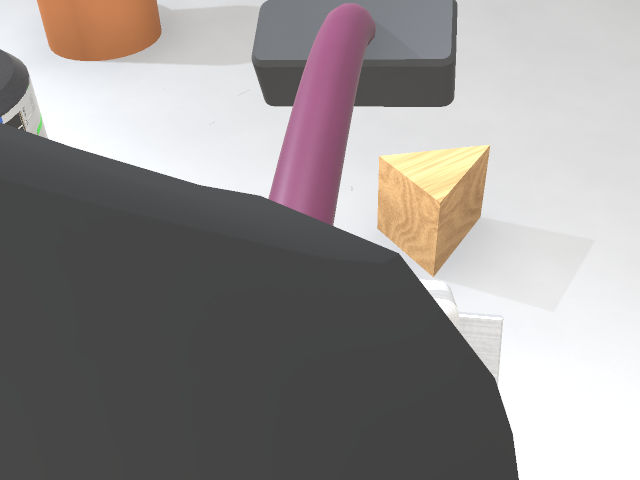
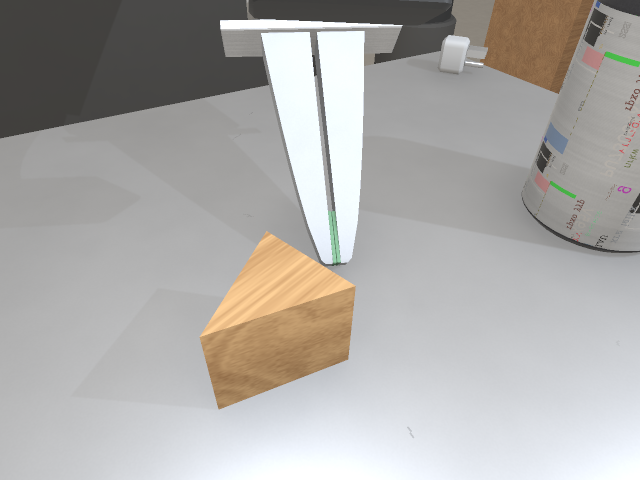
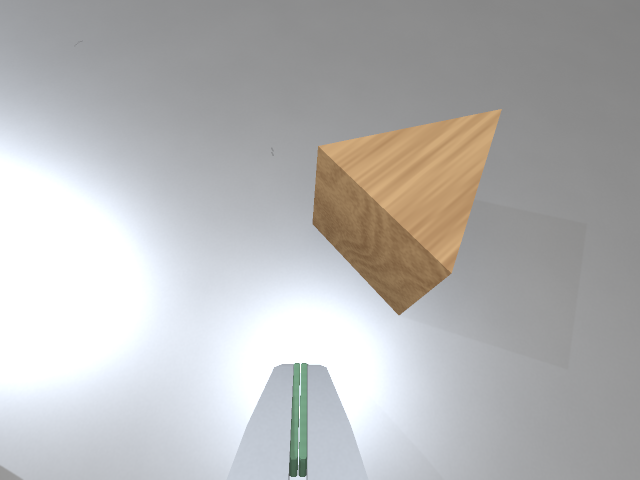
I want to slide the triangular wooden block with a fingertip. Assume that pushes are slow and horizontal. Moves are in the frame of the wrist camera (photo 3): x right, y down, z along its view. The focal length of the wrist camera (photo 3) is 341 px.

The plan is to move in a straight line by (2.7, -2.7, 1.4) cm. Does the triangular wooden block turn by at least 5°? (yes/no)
yes
